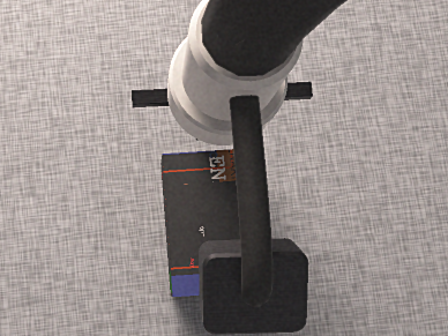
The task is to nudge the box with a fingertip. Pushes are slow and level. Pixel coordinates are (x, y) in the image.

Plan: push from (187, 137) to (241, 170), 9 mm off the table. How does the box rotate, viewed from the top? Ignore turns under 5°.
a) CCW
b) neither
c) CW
c
